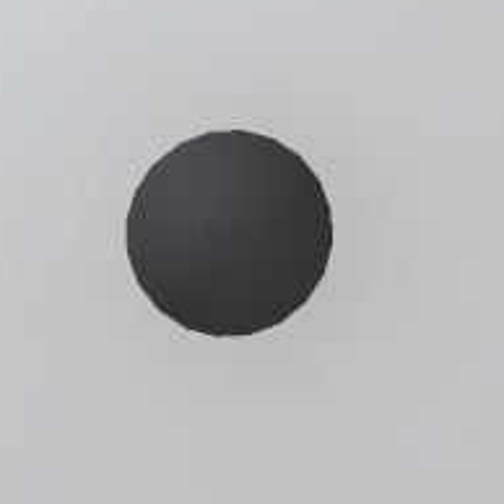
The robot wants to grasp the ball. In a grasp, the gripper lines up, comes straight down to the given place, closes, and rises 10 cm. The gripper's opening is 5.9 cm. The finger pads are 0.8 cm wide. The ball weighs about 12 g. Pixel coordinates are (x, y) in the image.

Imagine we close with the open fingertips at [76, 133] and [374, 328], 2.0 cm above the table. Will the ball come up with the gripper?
Yes.
